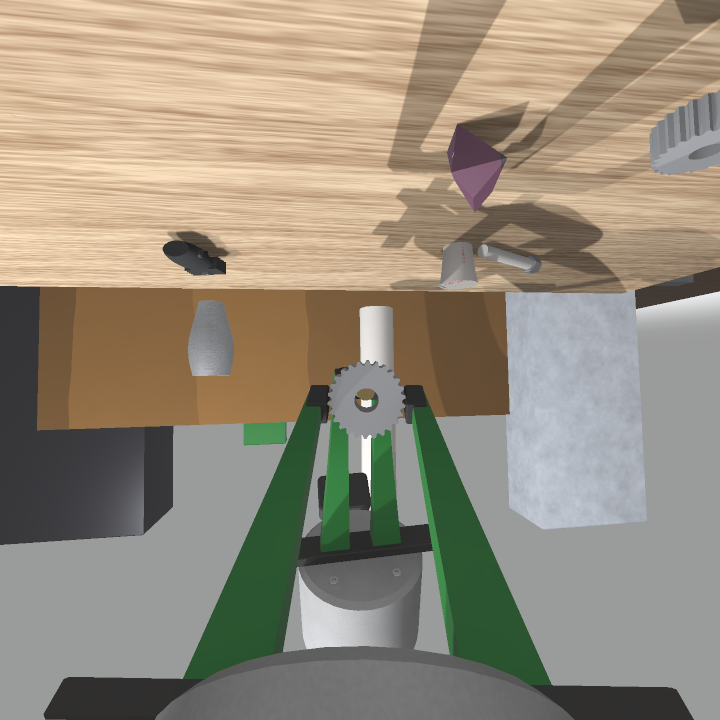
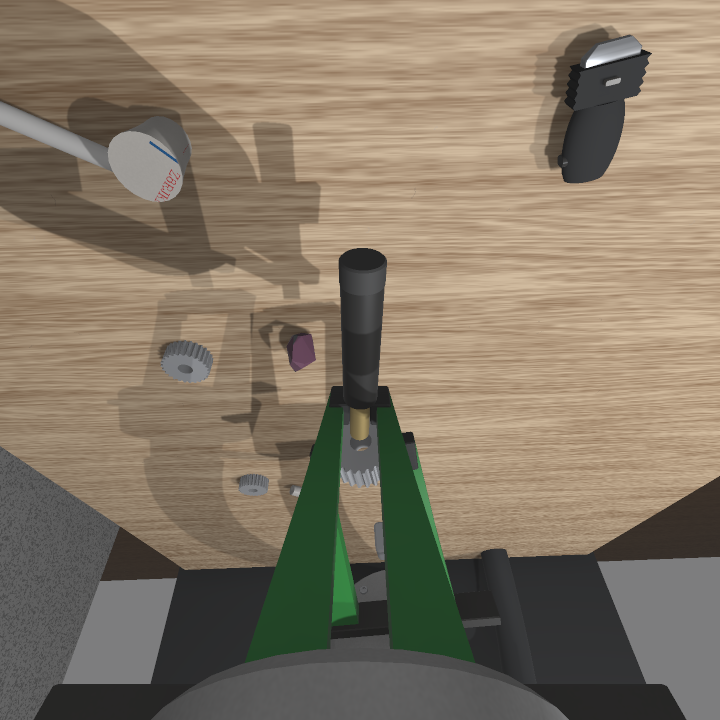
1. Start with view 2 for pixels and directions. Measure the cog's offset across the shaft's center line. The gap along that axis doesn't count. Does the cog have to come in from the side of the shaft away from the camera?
No
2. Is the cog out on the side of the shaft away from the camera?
No
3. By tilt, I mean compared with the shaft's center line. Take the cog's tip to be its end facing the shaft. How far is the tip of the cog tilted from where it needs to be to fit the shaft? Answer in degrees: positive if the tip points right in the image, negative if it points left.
-10°
